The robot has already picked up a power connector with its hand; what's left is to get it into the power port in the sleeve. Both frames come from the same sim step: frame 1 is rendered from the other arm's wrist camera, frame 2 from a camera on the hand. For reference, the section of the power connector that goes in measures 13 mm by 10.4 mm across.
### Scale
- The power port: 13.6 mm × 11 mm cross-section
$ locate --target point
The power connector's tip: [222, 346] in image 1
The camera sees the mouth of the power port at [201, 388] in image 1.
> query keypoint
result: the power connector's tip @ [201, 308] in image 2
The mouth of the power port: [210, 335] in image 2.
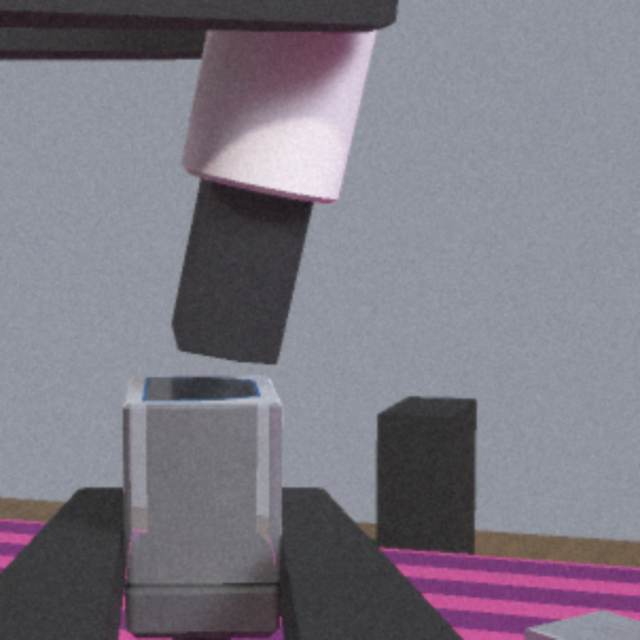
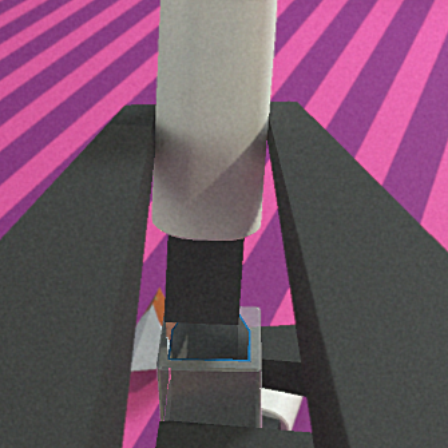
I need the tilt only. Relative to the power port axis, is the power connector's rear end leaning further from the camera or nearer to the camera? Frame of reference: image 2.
further
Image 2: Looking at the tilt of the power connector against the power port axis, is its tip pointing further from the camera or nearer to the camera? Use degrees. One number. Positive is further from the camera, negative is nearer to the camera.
-11.3
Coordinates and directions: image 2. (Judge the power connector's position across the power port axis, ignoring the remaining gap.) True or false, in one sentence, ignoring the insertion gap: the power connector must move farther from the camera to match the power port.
False, it must not move farther from the camera.
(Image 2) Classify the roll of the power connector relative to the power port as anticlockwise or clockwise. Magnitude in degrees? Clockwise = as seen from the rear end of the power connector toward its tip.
anticlockwise, 3.4°
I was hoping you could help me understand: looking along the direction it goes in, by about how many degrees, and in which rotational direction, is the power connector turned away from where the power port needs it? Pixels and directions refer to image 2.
3.4° counterclockwise
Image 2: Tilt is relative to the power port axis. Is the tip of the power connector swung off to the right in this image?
No.
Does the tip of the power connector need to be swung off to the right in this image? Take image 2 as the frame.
Yes.
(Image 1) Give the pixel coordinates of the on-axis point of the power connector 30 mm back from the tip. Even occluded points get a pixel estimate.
[285, 54]
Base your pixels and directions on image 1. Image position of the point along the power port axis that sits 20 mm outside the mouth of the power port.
[200, 192]
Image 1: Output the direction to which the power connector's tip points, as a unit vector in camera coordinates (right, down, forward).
[-0.20, 0.95, 0.23]
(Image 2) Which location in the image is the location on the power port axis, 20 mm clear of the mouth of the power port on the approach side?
[207, 245]
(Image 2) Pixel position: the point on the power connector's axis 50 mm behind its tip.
[216, 36]
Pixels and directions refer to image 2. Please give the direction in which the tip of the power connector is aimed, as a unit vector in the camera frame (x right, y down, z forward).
[-0.06, 0.97, 0.22]
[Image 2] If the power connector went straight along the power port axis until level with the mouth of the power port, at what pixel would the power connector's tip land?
[201, 325]
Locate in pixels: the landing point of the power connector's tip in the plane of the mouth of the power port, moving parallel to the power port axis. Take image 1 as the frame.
[222, 385]
